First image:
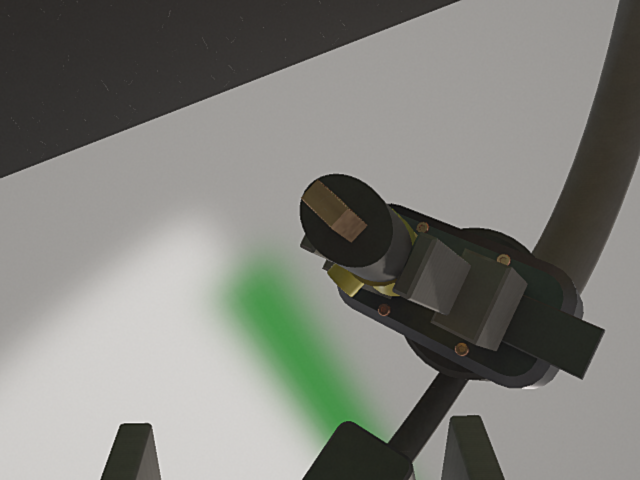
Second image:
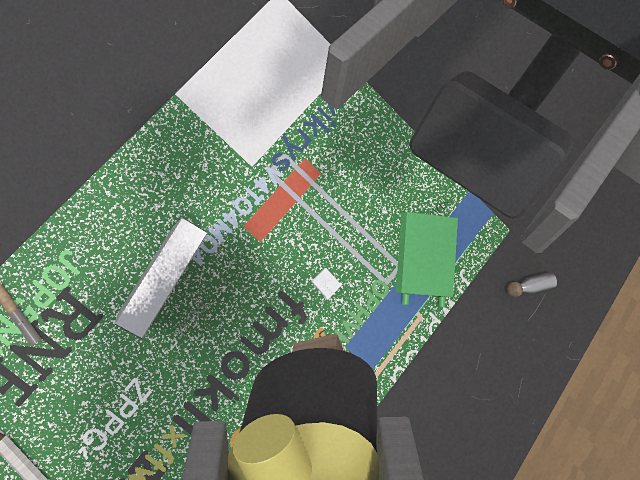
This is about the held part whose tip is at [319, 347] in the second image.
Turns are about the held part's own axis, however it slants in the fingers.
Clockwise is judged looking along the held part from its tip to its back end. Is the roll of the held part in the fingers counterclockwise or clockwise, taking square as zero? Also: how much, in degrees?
Clockwise, 19°
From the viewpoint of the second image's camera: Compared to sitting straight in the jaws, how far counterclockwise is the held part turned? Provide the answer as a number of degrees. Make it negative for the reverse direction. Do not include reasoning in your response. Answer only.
19
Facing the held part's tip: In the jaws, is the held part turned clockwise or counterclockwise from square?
Clockwise
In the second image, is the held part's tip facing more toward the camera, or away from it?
Away
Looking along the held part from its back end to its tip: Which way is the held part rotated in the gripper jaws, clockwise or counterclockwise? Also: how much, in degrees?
Counterclockwise, 19°
